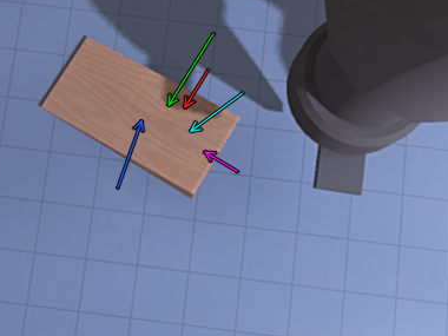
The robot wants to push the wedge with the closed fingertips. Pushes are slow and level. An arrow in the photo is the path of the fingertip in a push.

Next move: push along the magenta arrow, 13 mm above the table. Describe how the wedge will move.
It slides along with almost no turn.
